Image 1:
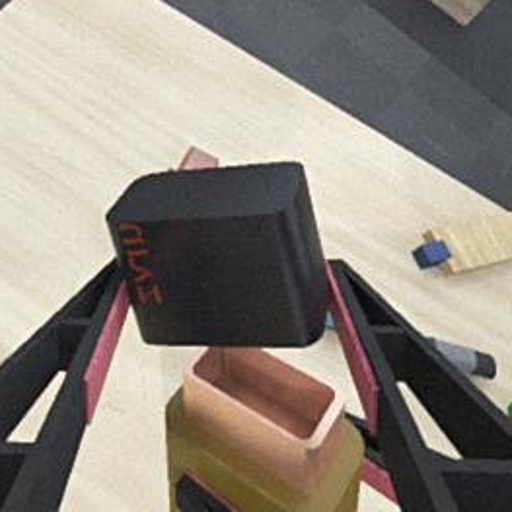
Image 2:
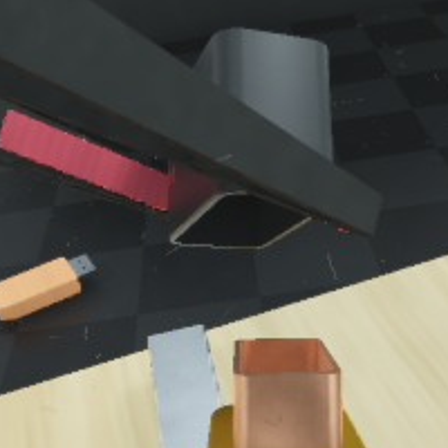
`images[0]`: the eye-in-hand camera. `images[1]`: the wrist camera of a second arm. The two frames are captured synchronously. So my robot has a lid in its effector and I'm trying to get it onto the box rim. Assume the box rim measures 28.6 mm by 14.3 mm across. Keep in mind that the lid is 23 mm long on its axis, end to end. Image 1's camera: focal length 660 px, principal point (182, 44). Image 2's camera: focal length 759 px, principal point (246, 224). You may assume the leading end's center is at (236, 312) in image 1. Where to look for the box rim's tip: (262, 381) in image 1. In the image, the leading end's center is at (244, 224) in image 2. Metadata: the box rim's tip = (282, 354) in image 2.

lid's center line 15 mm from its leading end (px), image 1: (216, 235)
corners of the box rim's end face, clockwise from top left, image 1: (220, 322), (350, 392), (314, 453), (178, 370)
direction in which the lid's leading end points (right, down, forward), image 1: [0.24, 0.95, 0.21]
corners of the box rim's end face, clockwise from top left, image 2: (234, 339), (320, 337), (343, 373), (232, 376)
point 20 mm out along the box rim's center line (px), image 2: (279, 219)
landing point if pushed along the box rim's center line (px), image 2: (247, 351)
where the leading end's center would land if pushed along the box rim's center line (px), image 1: (235, 393)
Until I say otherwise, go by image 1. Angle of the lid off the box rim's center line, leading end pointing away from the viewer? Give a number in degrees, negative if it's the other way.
-8
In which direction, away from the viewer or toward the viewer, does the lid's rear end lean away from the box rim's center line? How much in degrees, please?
8° away
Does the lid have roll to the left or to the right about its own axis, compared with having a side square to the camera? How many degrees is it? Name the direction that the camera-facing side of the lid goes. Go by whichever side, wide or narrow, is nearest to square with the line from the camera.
24° left
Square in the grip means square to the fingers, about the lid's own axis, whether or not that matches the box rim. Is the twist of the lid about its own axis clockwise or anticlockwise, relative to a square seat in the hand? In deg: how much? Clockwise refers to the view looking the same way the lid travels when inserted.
15° clockwise
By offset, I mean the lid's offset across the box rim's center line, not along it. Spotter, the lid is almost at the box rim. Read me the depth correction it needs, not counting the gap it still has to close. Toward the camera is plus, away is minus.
-3.1 mm
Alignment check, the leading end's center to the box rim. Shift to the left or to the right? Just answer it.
right
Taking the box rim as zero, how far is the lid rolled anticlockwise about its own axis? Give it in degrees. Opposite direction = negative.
19
